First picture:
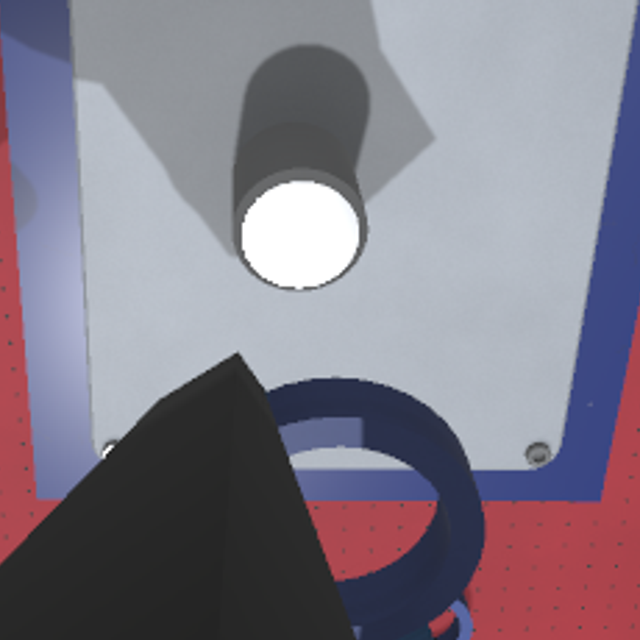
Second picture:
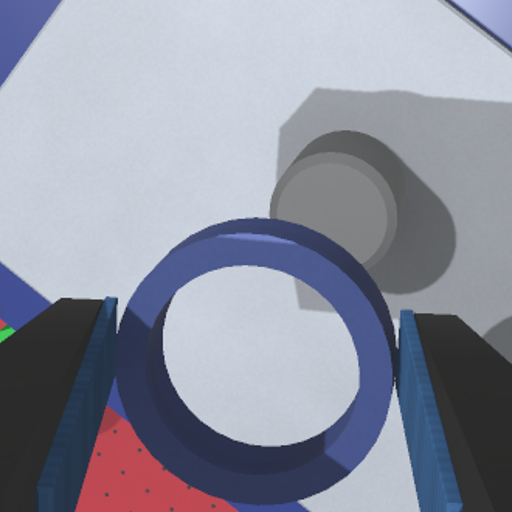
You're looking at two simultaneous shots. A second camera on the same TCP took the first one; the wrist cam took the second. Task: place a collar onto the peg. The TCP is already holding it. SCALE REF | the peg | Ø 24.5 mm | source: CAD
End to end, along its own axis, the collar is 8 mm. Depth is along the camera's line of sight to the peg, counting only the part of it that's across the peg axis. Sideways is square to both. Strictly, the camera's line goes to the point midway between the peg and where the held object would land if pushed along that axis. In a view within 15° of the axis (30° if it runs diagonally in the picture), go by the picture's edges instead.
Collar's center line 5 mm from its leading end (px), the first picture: (332, 525)
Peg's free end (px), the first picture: (300, 235)

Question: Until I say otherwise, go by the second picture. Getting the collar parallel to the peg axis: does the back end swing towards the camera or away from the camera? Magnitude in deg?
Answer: 0°
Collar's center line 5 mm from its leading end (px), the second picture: (255, 362)
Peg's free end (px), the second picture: (331, 217)
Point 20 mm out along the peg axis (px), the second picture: (316, 246)
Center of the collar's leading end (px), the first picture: (328, 496)

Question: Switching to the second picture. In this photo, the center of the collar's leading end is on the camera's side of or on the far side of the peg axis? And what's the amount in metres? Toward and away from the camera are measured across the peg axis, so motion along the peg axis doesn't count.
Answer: 0.0009 m to the camera's side
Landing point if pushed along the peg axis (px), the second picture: (332, 212)
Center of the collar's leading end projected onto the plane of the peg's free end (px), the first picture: (295, 238)
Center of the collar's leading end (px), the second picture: (262, 348)

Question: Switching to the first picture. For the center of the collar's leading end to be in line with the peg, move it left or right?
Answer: Right

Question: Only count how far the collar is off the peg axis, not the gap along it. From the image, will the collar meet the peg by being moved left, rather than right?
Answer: No
